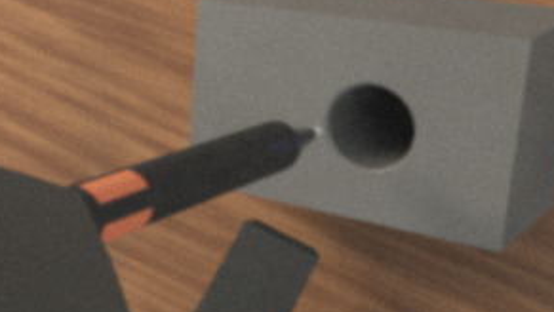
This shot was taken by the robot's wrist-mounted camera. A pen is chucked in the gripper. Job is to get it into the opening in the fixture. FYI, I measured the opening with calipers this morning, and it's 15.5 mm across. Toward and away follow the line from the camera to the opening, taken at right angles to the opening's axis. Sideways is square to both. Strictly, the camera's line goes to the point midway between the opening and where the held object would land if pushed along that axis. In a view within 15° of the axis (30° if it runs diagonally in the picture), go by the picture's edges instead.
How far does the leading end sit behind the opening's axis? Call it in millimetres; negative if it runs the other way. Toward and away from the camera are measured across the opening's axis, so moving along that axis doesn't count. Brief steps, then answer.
Leading end at (319, 130), opening at (369, 128)
Gap along the axis ≈ 11.3 mm
Pushed straight in, it lands at (346, 116)
Its miss has a component of 13.8 px away from the viewer
Scale that way ≈ 5.31 px/mm
Offset = 13.8 / 5.31 = 2.6 mm
Answer: 2.6
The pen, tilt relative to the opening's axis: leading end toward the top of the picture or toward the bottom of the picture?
Down
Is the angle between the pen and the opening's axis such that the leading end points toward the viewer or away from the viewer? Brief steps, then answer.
If it were straight, the pen would be seen about 28° from end-on
It's seen about 23° from end-on
Its rear end leans 28 - 23 = 5° toward the viewer, so its leading end points away from the viewer
Answer: Away
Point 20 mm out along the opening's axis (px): (320, 154)
